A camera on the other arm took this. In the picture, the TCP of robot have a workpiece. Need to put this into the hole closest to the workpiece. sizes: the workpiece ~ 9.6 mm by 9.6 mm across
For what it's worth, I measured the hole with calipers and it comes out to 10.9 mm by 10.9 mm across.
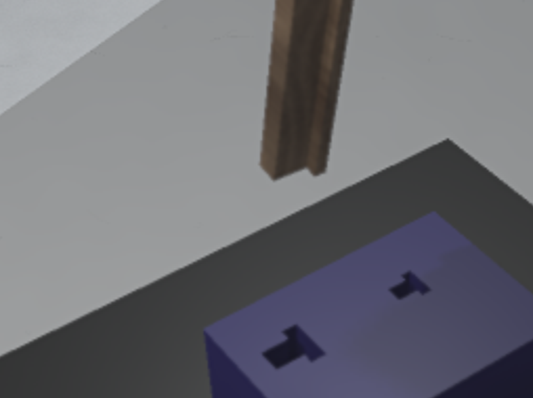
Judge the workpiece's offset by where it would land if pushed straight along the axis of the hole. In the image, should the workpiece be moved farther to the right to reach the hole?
No
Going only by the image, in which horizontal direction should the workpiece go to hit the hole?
Leftward
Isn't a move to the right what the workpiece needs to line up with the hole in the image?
No
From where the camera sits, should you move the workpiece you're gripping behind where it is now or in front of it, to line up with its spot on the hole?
In front
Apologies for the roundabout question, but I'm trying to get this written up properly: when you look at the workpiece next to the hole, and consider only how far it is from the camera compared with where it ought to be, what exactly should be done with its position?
Move it closer to the camera
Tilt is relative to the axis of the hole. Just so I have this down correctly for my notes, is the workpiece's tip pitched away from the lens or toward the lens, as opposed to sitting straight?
Away
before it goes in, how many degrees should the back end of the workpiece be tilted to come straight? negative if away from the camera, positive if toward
-4°
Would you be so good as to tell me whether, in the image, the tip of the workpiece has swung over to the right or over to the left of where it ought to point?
It has swung 7° over to the left.
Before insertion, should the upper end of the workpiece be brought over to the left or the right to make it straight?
left
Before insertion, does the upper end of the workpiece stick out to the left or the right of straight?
right
